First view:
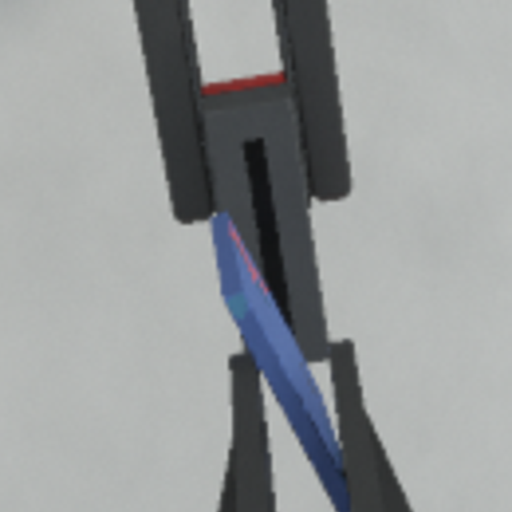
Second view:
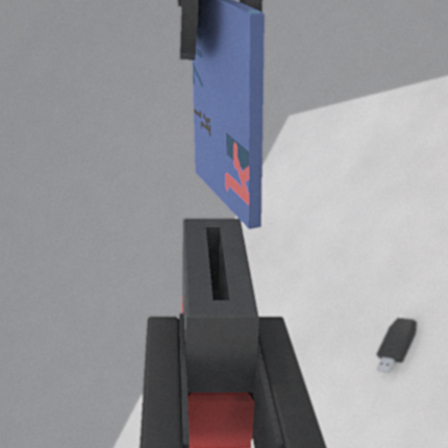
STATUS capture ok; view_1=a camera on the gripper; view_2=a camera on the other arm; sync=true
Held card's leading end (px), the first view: (265, 306)
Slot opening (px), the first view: (268, 239)
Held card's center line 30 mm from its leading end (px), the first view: (290, 399)
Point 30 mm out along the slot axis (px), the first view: (281, 315)
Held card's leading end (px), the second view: (225, 198)
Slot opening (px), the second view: (216, 260)
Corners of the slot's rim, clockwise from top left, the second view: (205, 227), (220, 227), (229, 300), (212, 300)
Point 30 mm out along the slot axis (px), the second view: (222, 80)
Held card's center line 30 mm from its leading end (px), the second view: (224, 12)
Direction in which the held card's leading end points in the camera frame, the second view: [0.04, 0.90, 0.44]
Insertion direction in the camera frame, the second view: [0.00, 0.90, 0.44]
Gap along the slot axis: 0.9 cm
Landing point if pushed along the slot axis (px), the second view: (224, 245)
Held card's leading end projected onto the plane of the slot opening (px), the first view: (263, 285)

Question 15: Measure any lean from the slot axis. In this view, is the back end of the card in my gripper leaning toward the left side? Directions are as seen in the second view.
Yes

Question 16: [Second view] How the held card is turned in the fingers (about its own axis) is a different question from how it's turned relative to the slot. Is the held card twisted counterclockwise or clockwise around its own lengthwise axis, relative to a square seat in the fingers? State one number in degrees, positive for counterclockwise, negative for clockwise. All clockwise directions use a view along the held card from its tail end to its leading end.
19

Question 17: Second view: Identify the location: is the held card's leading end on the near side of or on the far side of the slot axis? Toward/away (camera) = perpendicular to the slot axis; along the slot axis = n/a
Far side

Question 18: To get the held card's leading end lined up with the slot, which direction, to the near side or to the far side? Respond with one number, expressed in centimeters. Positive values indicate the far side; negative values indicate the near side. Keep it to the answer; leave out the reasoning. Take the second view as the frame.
-0.6

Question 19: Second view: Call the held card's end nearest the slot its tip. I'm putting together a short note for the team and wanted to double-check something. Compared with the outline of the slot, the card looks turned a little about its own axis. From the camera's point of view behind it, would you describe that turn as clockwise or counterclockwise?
Counterclockwise

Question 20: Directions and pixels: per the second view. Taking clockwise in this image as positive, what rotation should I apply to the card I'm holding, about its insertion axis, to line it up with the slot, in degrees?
+18°

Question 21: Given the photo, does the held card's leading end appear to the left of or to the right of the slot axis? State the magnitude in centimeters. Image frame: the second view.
Right, 0.1 cm

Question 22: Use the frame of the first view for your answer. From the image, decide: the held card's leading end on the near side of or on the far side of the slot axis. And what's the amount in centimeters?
Far side, 0.5 cm

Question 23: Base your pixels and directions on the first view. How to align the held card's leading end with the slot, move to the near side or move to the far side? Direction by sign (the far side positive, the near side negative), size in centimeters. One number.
-0.5

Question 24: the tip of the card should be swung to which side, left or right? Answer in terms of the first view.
right

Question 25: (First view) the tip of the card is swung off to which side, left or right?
left
